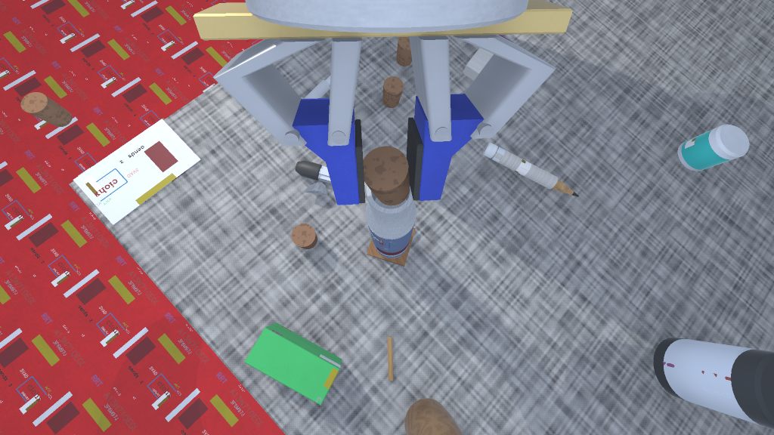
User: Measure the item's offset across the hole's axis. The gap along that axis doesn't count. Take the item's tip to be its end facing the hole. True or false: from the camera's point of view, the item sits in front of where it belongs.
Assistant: True

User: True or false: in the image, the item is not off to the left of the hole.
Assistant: True

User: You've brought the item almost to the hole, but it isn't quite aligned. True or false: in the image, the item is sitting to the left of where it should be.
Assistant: False

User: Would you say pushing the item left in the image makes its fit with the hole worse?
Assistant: No

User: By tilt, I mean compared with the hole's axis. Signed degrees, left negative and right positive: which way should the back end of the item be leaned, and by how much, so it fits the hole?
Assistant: +7.5°

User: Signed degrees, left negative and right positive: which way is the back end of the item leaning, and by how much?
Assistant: -7.5°

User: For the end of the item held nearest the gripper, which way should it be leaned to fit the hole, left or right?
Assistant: right
